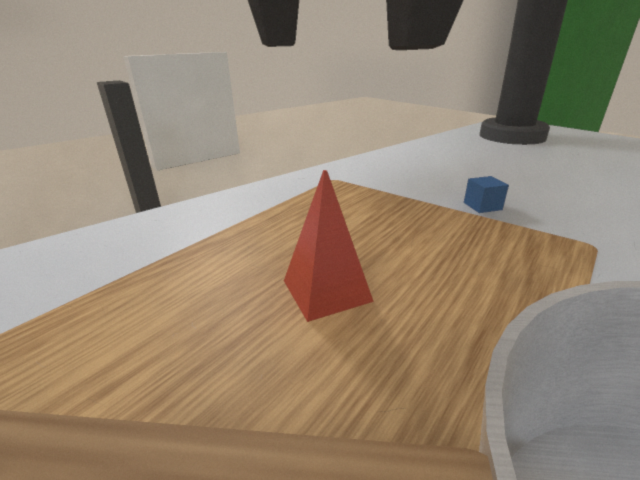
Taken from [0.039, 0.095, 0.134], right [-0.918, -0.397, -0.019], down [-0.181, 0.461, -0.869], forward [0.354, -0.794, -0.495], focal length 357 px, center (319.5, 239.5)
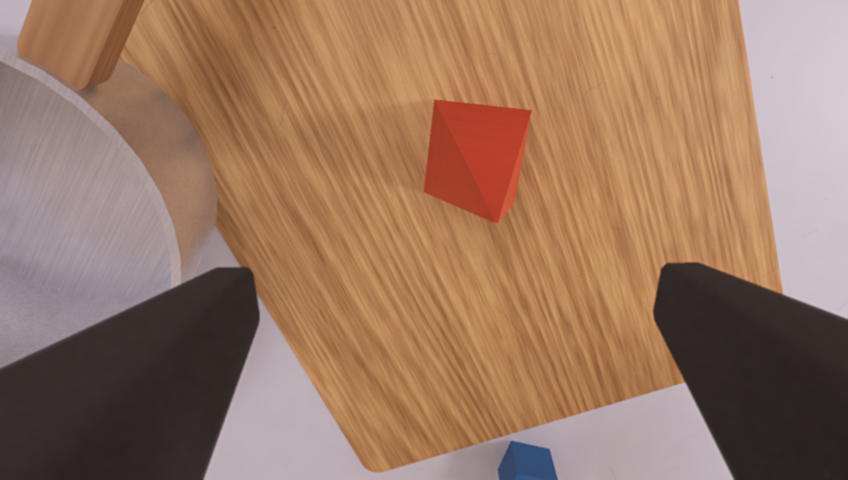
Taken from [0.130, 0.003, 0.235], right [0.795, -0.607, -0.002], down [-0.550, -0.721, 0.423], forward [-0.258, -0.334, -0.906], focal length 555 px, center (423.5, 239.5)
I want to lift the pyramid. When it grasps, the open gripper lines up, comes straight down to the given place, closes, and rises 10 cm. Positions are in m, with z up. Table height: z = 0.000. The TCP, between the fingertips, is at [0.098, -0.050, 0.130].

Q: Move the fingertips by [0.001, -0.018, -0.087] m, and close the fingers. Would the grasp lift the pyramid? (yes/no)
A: yes

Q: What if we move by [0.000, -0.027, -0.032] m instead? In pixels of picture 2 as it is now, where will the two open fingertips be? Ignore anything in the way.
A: [353, 301] and [657, 298]

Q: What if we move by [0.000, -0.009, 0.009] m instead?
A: [275, 345] and [692, 341]
